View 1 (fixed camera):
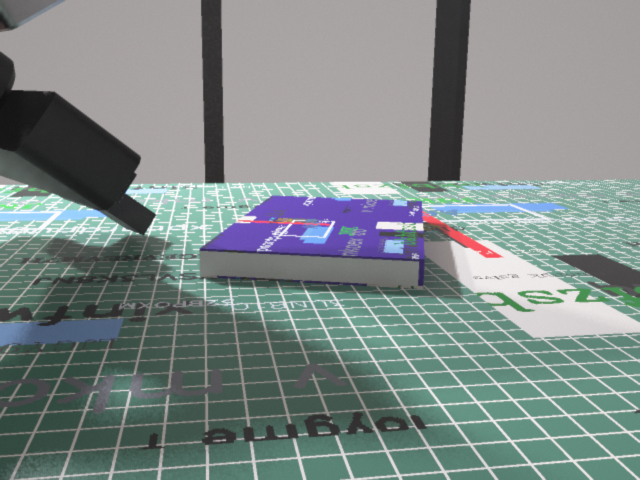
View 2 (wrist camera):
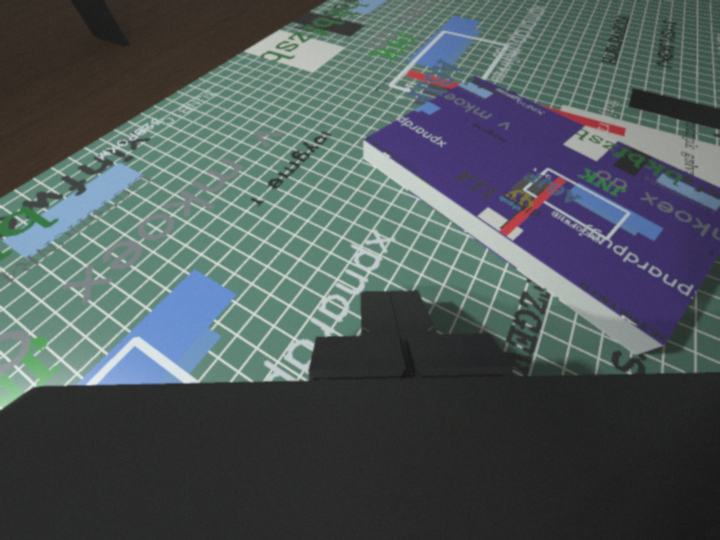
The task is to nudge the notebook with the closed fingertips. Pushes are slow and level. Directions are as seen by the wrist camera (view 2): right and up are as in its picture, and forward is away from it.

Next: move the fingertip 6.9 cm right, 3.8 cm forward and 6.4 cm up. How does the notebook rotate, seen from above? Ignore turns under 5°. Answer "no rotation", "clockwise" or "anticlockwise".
clockwise

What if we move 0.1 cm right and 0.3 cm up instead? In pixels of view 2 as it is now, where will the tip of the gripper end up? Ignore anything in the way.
(393, 299)

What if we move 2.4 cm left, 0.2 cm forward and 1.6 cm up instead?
(321, 261)

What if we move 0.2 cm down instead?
(388, 312)

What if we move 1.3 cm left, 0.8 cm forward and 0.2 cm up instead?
(353, 298)
